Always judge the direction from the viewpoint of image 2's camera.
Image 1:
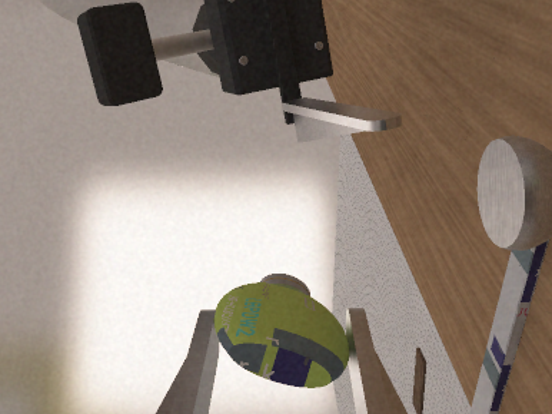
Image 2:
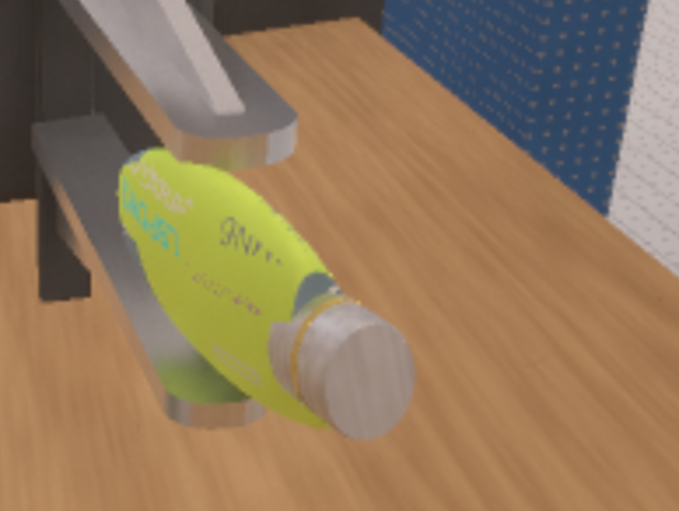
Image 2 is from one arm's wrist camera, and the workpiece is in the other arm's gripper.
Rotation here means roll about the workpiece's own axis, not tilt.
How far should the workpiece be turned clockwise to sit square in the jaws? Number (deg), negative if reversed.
17
